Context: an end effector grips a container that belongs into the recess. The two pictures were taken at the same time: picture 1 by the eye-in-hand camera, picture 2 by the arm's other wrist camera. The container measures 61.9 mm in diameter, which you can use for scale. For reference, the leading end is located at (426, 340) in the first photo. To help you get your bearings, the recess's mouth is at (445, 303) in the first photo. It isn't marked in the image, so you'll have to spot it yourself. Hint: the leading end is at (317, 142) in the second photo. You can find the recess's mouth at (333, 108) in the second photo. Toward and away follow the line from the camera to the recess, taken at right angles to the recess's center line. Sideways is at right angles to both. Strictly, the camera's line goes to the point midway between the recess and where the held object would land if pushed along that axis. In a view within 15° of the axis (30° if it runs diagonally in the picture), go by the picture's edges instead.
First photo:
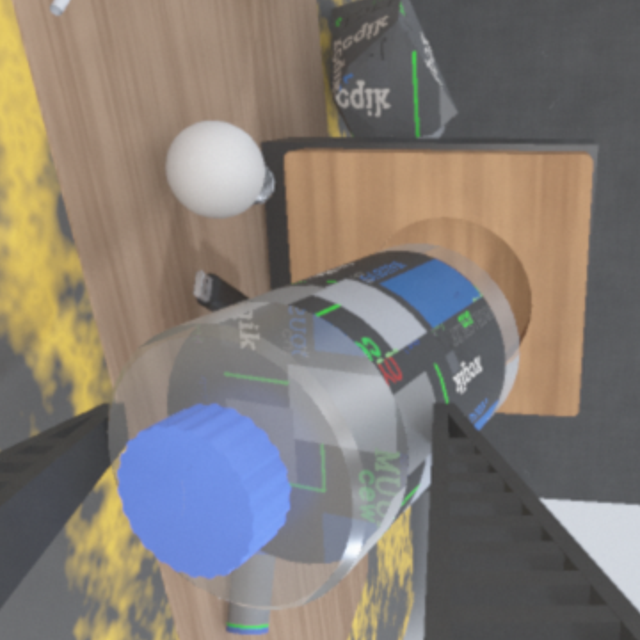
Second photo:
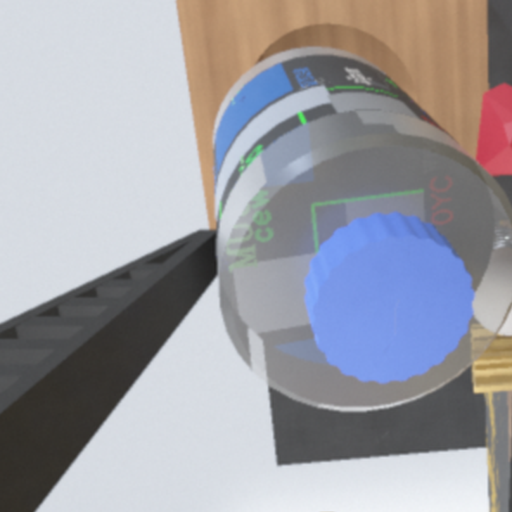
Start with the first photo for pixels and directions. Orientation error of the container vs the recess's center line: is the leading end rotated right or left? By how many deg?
Right, 13°
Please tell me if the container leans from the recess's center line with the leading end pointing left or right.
Right
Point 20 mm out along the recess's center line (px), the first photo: (438, 317)
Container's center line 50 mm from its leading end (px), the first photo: (350, 391)
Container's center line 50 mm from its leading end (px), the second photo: (342, 195)
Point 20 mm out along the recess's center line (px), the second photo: (327, 122)
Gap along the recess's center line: 46.3 mm
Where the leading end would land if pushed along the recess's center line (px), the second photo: (332, 108)
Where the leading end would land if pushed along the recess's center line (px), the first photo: (446, 303)
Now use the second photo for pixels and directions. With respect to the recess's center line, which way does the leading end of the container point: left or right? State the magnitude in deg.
Left, 14°
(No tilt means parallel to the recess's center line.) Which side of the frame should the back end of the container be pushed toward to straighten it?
Left
